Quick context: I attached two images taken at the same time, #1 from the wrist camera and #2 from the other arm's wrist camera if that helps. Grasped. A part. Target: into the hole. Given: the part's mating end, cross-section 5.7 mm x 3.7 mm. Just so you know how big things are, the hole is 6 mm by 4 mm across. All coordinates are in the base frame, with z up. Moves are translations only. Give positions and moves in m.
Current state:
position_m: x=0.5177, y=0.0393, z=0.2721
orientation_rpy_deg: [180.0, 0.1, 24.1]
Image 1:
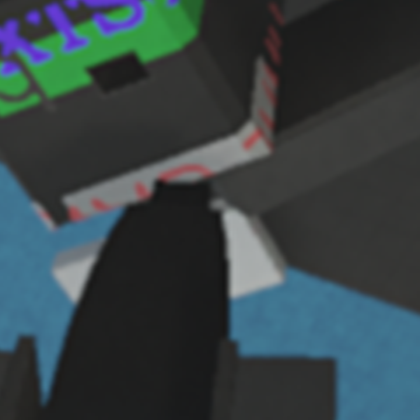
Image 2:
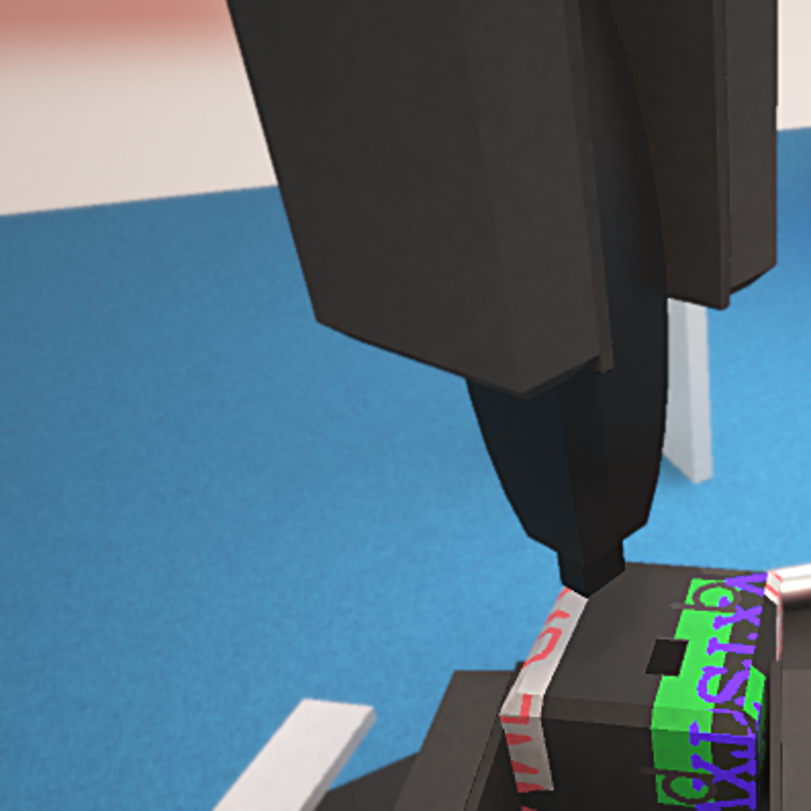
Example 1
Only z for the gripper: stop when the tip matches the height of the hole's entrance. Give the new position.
x=0.5177, y=0.0393, z=0.2541
